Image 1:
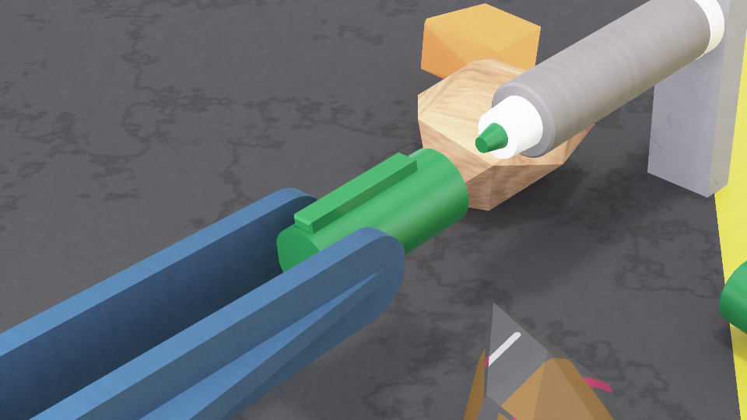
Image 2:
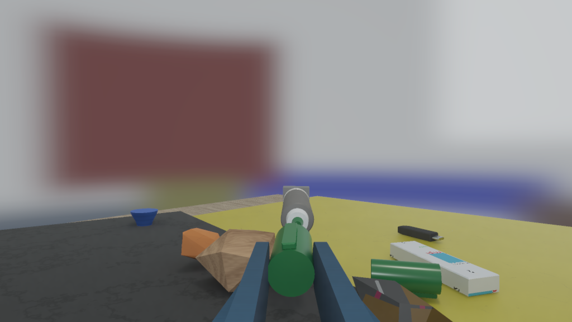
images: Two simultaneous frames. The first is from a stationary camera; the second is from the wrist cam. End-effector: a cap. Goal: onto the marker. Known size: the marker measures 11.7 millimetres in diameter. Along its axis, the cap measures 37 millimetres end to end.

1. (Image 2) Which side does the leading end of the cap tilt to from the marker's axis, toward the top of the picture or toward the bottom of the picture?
Up
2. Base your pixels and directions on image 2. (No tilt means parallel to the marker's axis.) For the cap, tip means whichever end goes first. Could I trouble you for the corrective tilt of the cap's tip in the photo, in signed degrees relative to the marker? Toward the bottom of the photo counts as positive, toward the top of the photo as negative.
+2°
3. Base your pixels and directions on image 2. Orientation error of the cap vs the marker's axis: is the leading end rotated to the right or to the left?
Right
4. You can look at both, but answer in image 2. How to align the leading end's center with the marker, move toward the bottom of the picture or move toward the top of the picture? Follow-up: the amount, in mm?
Up, 5.2 mm
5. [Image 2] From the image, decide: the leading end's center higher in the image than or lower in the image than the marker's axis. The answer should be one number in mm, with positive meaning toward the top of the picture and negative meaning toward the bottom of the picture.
-5.2
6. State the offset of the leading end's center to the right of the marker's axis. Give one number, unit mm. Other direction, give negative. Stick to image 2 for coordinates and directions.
-2.0
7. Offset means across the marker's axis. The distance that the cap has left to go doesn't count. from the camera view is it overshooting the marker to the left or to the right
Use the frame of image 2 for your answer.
to the left
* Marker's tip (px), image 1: (481, 145)
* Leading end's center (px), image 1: (439, 184)
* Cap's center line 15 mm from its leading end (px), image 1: (387, 216)
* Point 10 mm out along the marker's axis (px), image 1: (449, 164)
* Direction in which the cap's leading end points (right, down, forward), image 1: [0.72, -0.44, 0.54]
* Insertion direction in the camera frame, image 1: [0.70, -0.42, 0.58]
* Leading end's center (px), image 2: (293, 241)
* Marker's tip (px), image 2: (297, 224)
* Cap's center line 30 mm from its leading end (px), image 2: (291, 266)
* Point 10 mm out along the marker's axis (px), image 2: (297, 229)
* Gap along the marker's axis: 10.7 mm
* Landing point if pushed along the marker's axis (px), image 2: (293, 235)
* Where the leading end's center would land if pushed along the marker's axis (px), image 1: (473, 163)
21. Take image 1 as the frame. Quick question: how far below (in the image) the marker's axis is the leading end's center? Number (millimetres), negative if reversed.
+2.4
